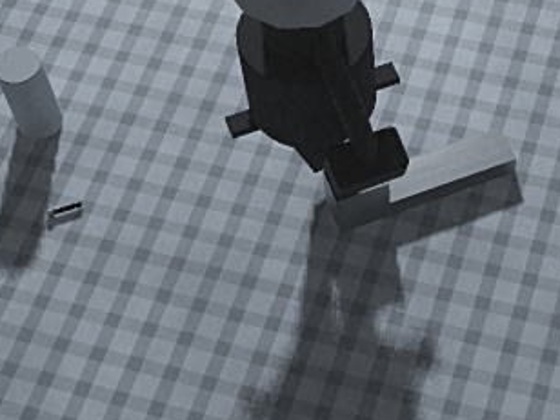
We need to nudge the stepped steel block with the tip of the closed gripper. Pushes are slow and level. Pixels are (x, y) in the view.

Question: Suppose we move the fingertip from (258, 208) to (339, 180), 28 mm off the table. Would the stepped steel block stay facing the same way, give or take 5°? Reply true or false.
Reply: true
